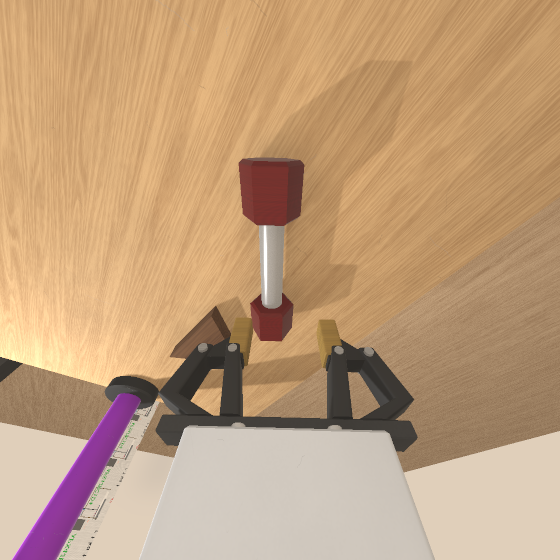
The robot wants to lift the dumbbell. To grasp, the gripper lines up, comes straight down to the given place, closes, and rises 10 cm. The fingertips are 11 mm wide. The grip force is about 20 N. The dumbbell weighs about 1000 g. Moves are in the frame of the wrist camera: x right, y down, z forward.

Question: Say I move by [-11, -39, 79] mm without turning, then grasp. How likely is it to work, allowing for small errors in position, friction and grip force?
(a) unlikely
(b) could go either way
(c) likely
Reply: a

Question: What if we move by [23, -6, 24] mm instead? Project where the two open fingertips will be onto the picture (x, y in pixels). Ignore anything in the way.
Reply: [288, 310] and [343, 311]

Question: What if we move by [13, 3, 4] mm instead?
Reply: [273, 328] and [336, 329]

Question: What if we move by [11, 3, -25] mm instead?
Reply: [268, 342] and [349, 344]

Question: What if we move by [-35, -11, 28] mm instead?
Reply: [211, 302] and [264, 303]

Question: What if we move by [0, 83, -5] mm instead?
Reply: [251, 467] and [318, 469]

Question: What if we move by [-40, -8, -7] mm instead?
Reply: [183, 315] and [251, 316]

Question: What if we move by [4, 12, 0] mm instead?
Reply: [259, 344] and [323, 346]

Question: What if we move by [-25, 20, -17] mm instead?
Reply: [202, 368] and [276, 370]
